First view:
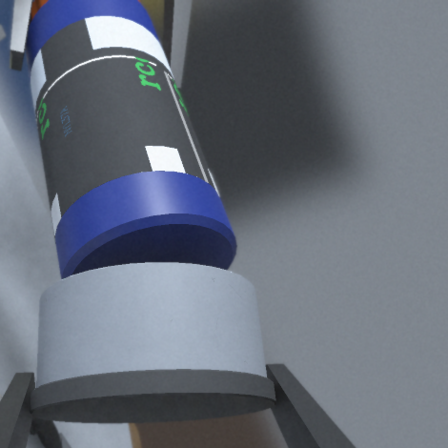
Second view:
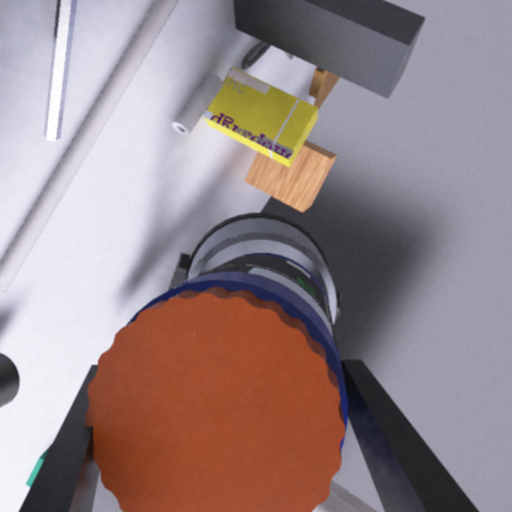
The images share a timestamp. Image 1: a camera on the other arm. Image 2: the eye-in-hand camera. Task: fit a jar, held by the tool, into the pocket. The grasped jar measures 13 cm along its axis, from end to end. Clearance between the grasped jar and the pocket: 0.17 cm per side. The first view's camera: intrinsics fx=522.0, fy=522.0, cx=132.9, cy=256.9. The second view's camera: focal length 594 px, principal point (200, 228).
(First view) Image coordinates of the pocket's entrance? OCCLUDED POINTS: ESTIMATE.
(147, 301)

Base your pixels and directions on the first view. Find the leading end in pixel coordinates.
(152, 275)

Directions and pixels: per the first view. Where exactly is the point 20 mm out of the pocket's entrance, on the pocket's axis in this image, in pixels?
(144, 242)

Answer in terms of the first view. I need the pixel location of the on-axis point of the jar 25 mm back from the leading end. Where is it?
(135, 212)

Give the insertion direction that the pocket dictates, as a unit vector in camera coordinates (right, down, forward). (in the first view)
[0.04, 0.92, -0.38]

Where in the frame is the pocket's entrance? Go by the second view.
(259, 306)

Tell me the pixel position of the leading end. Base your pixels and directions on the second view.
(262, 318)

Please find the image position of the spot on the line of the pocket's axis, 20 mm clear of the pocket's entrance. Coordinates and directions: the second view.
(261, 324)

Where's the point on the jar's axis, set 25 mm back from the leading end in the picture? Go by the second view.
(257, 329)

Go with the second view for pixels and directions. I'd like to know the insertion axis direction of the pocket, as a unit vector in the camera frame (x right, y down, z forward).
[0.06, -0.23, 0.97]

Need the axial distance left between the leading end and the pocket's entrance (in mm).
7.8

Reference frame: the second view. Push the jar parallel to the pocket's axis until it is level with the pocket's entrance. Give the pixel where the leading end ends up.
(262, 311)

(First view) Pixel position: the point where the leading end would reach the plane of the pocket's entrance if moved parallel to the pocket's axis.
(153, 299)

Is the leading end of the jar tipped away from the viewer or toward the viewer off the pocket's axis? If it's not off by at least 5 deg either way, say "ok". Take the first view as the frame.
toward

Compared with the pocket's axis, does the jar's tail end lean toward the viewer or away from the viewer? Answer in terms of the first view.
away

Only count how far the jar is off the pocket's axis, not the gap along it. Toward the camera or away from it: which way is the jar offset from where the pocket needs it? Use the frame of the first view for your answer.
Toward

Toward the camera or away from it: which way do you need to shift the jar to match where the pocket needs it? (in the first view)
Away

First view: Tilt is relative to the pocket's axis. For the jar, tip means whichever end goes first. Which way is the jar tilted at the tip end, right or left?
Right

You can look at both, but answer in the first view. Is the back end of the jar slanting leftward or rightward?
It slants leftward.

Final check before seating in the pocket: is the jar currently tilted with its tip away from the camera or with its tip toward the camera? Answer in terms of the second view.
It is tilted with its tip 13° away from the camera.

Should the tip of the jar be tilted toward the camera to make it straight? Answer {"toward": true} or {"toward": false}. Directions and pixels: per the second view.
{"toward": true}
